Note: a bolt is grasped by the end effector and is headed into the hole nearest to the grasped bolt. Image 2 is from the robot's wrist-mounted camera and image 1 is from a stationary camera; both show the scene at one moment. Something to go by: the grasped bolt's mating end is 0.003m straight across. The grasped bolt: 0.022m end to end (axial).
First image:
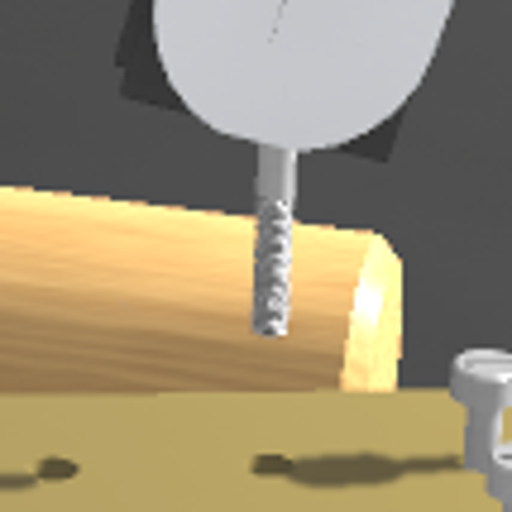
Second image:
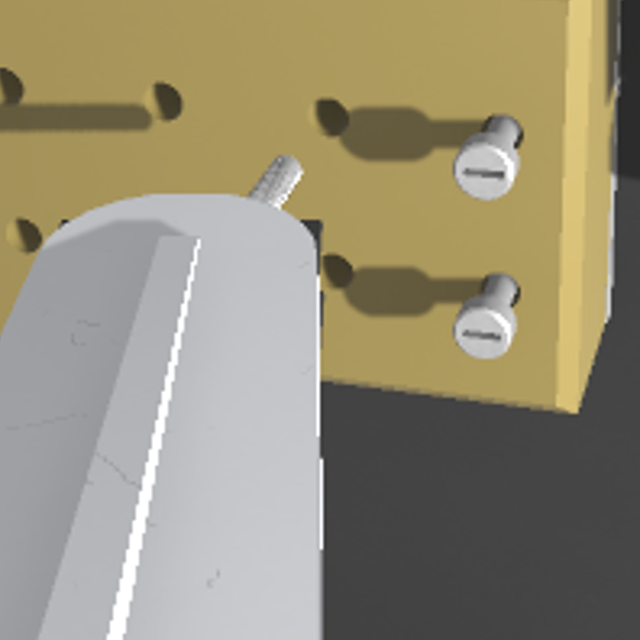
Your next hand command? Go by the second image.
It's lined up and straight, so guide it straight in.
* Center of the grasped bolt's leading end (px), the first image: (269, 330)
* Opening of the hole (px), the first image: (269, 465)
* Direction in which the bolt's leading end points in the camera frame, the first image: [-0.05, 0.93, 0.37]
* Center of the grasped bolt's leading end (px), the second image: (287, 169)
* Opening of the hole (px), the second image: (328, 117)
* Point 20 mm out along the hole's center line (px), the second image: (263, 209)
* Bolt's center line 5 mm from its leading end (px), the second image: (270, 192)
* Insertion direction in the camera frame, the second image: [0.26, -0.45, 0.86]
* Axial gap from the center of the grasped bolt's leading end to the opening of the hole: 0.012 m
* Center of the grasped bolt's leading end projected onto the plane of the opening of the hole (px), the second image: (324, 117)
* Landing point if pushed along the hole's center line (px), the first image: (263, 465)
